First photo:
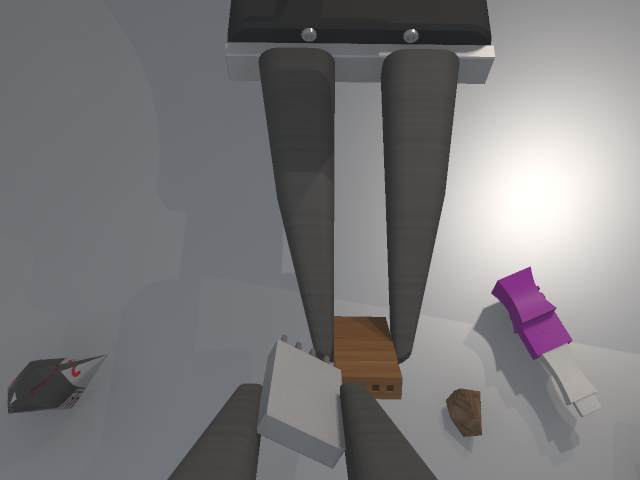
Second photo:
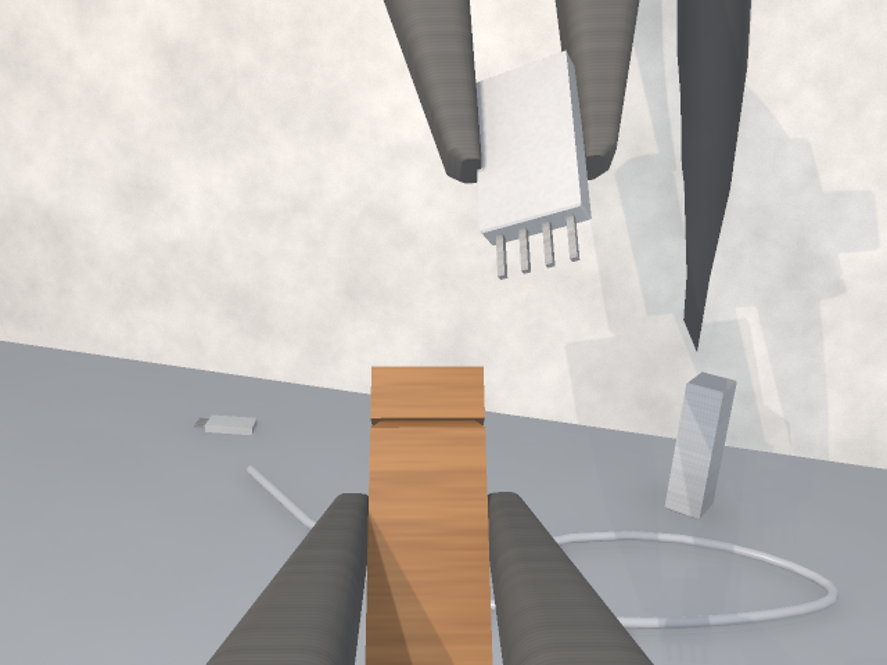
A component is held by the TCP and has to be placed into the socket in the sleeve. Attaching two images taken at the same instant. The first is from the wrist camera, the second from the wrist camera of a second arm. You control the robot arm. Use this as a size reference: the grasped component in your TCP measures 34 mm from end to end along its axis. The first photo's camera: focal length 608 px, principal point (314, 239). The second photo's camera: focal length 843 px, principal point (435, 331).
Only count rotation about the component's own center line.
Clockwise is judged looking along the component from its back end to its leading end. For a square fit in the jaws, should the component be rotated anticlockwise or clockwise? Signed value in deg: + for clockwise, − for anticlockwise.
-28
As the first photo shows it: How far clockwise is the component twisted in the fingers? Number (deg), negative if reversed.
28
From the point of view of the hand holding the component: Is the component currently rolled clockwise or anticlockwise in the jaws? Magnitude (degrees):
28° clockwise
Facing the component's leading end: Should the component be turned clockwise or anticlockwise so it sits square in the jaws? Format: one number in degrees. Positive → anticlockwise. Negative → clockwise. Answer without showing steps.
-28
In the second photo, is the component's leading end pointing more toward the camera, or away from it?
toward
